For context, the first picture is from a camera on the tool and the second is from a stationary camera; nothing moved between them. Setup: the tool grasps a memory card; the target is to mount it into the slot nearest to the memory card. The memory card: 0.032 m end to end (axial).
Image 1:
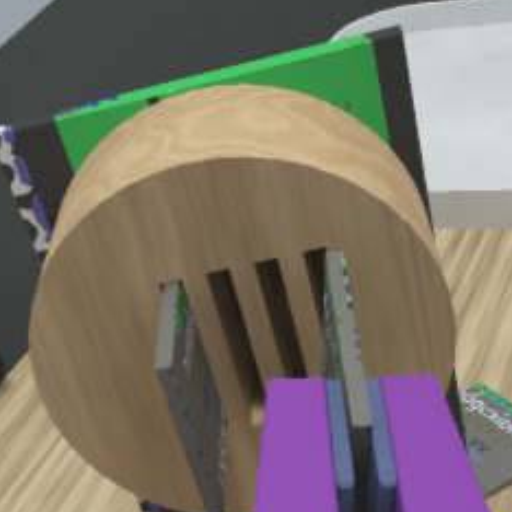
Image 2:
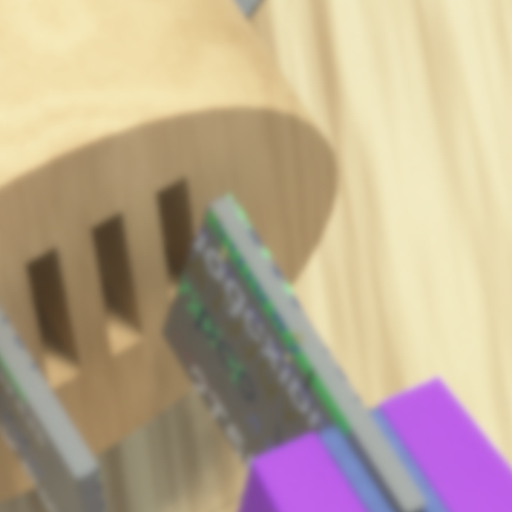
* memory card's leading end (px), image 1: (330, 329)
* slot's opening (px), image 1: (333, 331)
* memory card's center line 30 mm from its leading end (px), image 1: (355, 493)
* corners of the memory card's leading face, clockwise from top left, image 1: (325, 251), (342, 250), (335, 398), (320, 399)
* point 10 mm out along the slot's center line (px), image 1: (338, 373)
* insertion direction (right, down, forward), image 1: [0.00, -0.62, 0.78]
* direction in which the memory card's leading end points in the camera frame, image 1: [-0.03, -0.69, 0.72]
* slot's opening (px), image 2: (180, 250)
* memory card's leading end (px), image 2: (193, 263)
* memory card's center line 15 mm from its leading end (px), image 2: (282, 404)
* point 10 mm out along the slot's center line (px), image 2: (238, 338)
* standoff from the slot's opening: 2.7 mm
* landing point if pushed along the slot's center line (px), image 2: (178, 240)
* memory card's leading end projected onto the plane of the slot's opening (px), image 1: (329, 318)
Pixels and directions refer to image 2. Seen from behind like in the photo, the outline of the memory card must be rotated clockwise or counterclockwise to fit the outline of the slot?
counterclockwise
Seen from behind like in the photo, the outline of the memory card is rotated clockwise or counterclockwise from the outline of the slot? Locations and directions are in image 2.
clockwise
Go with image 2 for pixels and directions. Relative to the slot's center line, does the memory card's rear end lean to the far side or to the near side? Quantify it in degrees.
far side, 6°
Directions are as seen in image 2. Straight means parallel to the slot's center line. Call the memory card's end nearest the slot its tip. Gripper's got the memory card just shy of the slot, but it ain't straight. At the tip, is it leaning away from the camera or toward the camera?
Toward
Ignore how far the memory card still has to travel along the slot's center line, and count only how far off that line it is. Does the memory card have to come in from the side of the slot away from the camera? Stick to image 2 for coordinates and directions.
No
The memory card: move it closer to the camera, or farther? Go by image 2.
Farther
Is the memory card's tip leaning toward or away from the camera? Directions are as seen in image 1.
It's leaning toward the camera.
